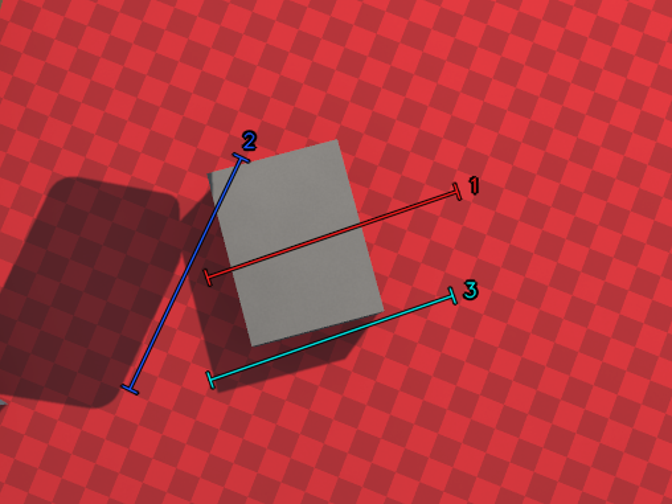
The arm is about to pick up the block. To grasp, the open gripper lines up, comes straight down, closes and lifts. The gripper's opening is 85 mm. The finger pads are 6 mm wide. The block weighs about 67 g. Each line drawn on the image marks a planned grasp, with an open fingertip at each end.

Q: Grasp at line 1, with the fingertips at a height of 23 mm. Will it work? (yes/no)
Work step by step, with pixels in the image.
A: Open fingertips: (207, 277) and (457, 191)
Way in: clear.
The fingers overlap it by 7 mm from their tips.
Width at the pads: 42 mm
Once gripped, the pads press on it head-on.
Weight: about 67 g
Center of mass: (294, 246), 1 mm horizontally from the middle of where it's gripped
The pads can hold that.
Answer: yes
